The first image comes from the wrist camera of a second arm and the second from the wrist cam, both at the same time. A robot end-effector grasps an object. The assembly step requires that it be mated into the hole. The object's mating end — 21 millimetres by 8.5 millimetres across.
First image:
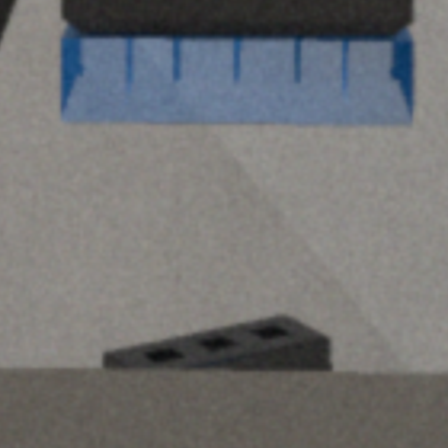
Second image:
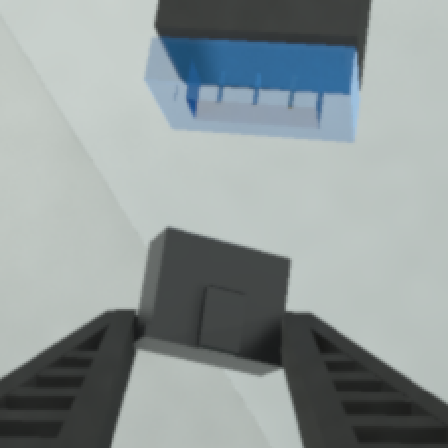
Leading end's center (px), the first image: (218, 343)
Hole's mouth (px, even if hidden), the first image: (236, 95)
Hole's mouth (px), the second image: (252, 113)
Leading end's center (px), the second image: (220, 248)
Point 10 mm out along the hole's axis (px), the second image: (244, 171)
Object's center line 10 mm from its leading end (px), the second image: (212, 309)
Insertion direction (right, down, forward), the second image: [0.15, -0.96, 0.23]
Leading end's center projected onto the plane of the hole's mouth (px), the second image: (241, 108)
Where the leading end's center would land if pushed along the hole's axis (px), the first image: (219, 101)

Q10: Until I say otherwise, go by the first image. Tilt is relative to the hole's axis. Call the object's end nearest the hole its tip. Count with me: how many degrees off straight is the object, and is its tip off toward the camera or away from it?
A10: 4.9 degrees, away from the camera.

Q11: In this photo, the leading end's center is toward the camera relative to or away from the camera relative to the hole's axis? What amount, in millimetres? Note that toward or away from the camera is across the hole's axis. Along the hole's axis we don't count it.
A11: 2 mm toward

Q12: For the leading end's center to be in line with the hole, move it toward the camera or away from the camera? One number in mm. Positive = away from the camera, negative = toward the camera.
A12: 2

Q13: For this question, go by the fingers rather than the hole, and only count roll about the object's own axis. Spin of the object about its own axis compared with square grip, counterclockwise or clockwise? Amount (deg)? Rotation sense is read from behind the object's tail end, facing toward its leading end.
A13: 20.8 deg clockwise

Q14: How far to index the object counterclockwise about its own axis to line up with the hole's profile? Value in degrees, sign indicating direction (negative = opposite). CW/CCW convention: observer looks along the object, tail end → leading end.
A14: 30.3

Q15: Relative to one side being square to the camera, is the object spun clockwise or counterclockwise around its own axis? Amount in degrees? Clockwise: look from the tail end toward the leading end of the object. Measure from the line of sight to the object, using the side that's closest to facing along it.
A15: 29.1 deg clockwise

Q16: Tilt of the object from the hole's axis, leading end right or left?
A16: Left
